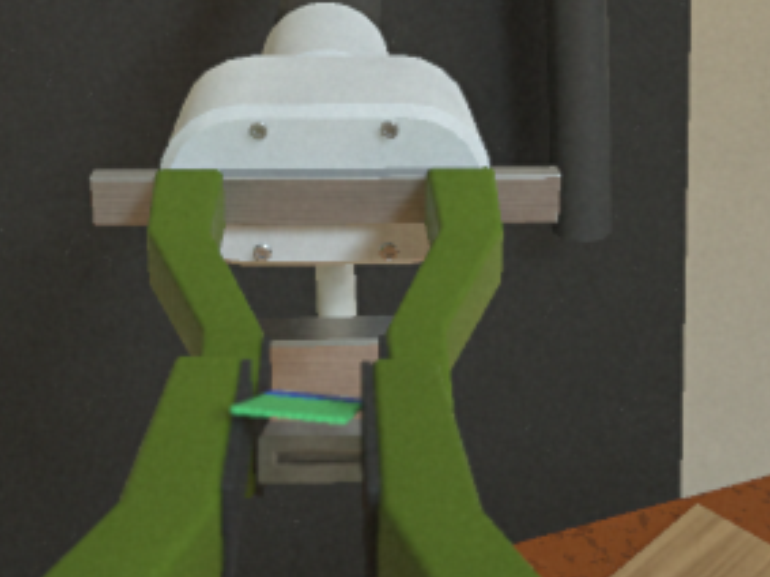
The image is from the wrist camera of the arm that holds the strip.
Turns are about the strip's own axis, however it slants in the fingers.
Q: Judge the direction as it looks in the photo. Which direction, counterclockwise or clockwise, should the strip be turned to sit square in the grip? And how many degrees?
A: 4° counterclockwise
